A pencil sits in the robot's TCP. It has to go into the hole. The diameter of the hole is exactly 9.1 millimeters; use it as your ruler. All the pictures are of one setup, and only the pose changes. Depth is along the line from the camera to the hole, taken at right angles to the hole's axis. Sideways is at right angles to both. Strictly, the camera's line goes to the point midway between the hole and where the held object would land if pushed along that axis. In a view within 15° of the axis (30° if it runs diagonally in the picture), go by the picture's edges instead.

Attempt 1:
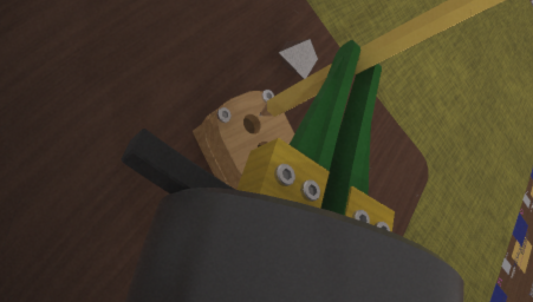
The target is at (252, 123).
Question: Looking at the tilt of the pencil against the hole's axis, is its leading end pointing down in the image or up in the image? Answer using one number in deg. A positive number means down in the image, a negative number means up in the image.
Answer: -1
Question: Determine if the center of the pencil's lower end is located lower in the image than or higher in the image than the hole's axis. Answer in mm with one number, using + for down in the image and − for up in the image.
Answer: -1.5
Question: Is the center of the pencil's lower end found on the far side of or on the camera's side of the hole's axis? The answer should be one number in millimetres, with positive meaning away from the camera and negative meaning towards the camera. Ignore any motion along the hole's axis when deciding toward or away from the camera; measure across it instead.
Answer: -1.3
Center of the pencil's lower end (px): (259, 115)

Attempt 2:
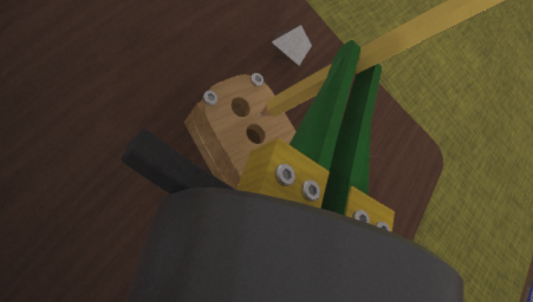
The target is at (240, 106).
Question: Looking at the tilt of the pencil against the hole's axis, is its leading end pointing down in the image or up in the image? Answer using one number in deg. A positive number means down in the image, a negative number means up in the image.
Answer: -9
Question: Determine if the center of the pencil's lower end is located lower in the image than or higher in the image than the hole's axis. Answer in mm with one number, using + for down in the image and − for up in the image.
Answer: 8.4
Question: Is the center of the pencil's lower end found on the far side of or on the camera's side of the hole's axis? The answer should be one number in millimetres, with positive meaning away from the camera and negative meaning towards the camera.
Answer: 0.5
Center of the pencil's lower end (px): (259, 115)

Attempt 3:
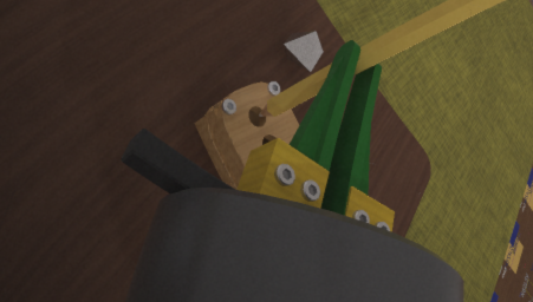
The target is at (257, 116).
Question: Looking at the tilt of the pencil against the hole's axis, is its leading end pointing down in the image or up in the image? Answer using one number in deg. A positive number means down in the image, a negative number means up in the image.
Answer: 0
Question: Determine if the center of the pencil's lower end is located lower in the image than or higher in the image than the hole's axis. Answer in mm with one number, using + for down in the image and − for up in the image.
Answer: 0.0
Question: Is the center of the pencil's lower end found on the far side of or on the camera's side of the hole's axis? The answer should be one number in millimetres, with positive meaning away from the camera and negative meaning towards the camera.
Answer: 0.0
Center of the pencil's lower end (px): (259, 115)

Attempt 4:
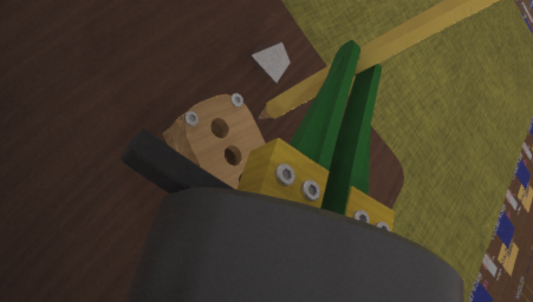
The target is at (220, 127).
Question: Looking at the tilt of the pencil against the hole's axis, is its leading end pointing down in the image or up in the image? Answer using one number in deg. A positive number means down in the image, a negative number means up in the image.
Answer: 1
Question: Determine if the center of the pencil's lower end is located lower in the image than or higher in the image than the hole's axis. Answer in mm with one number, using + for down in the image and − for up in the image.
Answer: 4.7
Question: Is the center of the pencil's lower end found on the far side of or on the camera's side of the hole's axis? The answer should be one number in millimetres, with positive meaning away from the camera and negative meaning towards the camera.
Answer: 8.1
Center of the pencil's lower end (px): (259, 117)

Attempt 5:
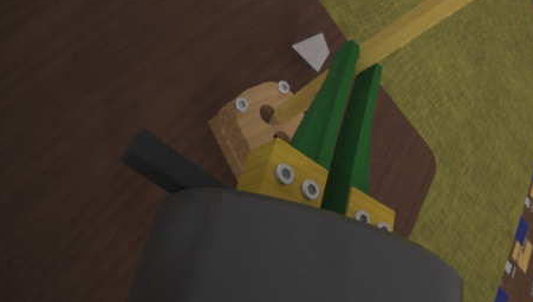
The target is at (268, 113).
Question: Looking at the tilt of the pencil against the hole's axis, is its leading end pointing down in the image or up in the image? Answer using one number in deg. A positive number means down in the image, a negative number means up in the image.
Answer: 4
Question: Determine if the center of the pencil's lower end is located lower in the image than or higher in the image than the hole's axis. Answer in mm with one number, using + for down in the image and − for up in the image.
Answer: 4.4
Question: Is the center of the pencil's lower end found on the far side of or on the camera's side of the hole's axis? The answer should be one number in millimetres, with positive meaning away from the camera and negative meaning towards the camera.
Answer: -8.3
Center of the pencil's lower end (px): (268, 125)

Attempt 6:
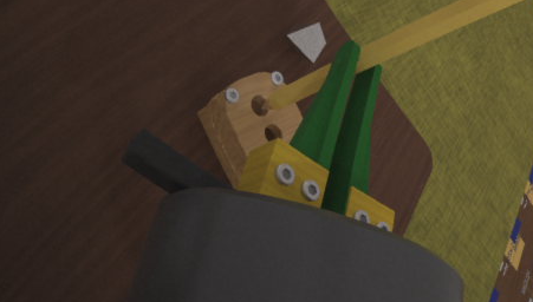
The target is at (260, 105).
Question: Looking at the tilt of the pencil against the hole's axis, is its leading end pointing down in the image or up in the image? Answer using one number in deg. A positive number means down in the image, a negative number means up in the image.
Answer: -2
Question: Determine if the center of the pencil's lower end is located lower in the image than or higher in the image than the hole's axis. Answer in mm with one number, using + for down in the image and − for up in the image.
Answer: 1.3
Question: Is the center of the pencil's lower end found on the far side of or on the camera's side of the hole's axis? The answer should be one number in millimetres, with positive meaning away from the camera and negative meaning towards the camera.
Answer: 0.3
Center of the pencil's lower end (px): (262, 108)

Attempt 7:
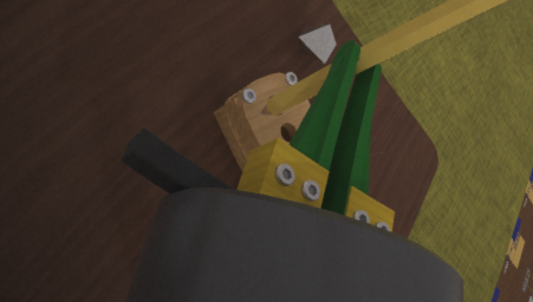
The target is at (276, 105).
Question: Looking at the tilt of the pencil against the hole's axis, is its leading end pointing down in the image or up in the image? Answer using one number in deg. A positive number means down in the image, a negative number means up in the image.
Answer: 0
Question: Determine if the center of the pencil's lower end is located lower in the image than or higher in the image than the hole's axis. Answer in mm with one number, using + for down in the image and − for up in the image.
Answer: 0.0
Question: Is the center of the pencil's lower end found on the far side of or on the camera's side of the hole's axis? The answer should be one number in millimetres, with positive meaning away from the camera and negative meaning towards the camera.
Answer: -11.5
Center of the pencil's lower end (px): (260, 114)

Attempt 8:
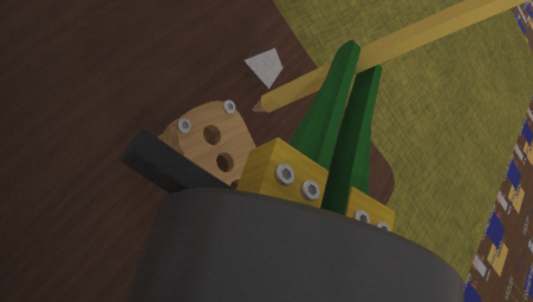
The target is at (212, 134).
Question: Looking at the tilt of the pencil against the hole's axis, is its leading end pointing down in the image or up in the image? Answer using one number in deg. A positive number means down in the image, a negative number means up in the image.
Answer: -2
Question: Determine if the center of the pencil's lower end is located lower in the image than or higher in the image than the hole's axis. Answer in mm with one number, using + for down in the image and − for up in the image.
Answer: -0.9
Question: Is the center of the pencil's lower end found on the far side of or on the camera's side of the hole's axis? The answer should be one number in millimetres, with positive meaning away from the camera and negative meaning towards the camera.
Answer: 9.7
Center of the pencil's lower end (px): (253, 110)
